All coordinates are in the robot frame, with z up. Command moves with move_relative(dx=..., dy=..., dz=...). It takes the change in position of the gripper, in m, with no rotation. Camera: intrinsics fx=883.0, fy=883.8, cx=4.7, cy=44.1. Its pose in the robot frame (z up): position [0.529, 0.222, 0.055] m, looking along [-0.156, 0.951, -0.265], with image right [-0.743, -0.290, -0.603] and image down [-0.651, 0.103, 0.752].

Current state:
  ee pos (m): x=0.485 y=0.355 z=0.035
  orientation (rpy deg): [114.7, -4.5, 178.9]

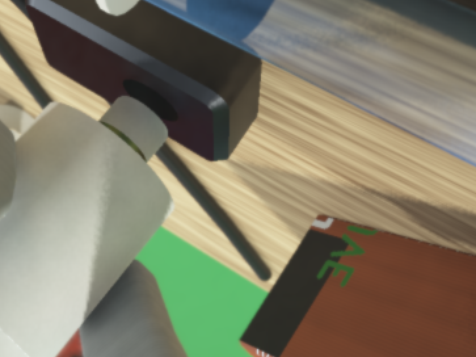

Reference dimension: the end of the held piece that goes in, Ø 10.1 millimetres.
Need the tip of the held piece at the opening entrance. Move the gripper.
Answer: move_relative(dx=0.001, dy=-0.002, dz=-0.002)
